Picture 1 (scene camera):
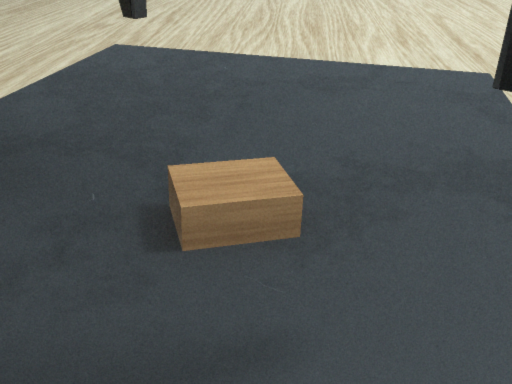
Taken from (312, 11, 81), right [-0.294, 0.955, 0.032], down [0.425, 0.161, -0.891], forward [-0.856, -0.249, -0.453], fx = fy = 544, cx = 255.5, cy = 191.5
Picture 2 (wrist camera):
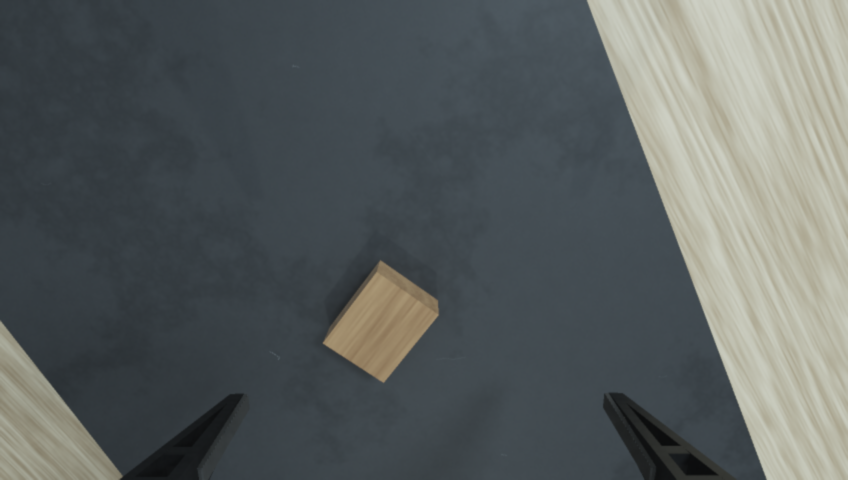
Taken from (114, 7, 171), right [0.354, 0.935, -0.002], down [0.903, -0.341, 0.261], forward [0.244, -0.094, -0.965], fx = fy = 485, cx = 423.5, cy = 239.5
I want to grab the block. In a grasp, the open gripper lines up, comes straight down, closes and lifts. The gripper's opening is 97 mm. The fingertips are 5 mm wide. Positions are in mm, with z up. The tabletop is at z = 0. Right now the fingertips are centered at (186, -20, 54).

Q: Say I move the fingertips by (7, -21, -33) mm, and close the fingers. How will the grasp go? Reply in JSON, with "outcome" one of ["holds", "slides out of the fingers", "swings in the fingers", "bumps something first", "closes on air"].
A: {"outcome": "closes on air"}

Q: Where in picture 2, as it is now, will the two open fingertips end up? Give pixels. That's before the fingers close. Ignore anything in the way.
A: (236, 380) and (514, 379)
